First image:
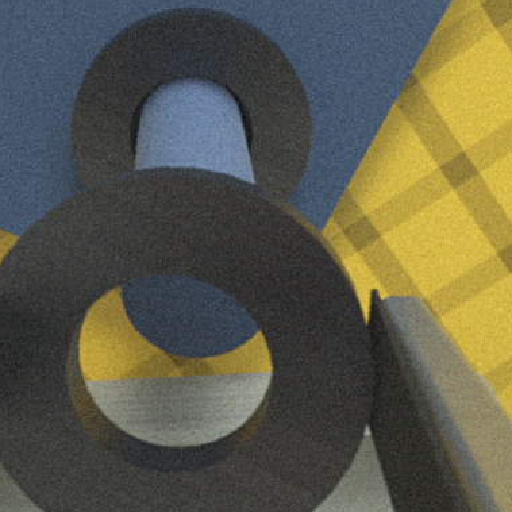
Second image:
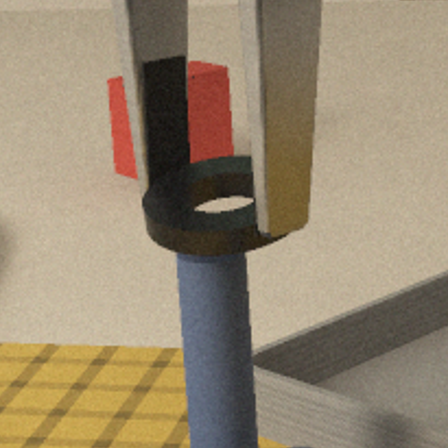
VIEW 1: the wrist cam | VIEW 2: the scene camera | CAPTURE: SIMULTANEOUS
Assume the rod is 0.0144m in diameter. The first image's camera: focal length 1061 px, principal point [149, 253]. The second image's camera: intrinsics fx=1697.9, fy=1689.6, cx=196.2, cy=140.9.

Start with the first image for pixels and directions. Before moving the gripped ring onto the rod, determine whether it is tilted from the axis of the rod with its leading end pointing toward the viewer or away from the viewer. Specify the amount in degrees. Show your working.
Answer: Leading end at [175, 355]
10 mm back along its center line: [162, 393]
If it were straight, that would be at [175, 414]
The difference has a component of 19.8 px toward the viewer
At about 11.19 px/mm, that's 19.8 / 11.19 = 1.8 mm
Its rear end leans asin(1.8 / 10) = 10° that way, so its leading end points away from the viewer
=> Away, 10°
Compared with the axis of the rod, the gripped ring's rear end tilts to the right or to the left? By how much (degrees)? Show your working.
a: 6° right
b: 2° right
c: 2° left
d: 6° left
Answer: Leading end at [175, 355]
10 mm back along its center line: [162, 393]
If it were straight, that would be at [175, 414]
The difference has a component of 12.4 px to the left
At about 12.79 px/mm, that's 12.4 / 12.79 = 1.0 mm
Its rear end leans asin(1.0 / 10) = 6° that way, so its leading end points to the right
=> d
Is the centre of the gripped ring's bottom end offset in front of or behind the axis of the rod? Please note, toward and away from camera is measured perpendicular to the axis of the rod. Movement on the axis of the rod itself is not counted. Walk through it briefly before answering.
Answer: The first image: leading end at [175, 355], rod at [198, 288]
The second image: leading end at [226, 216], rod at [210, 252]
Let g be the gap along the axis, d the offset away from the first image's camera, and s the offset to the right in the first image
s ≈ -2.2 mm
In the first image it looks 5.7 mm out along the axis: 0.41 g + 0.91 d + 0.03 s = 5.7
In the second image it looks 7.0 mm out along the axis: 0.95 g + 0.2 d + 0.24 s = 7.0
Solving: g = 7.3 mm, d = 3.1 mm
=> Behind
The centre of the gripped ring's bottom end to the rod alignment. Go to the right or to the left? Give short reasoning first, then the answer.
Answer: Leading end at [175, 355], rod at [198, 288]
Gap along the axis ≈ 7.3 mm
Pushed straight on, it lands at [175, 319]
Its miss has a component of 23.7 px to the left
Scale that way ≈ 10.77 px/mm
Offset = 23.7 / 10.77 = 2.2 mm
=> Right
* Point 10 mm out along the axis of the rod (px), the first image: [200, 337]
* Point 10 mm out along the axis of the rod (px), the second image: [207, 205]
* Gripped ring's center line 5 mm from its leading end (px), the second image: [223, 195]
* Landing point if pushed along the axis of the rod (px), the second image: [229, 250]
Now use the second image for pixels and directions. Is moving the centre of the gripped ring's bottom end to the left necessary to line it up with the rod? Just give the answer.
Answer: Yes
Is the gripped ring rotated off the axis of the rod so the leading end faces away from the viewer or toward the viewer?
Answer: Away
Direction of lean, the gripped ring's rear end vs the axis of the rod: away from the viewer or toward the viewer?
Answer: Toward
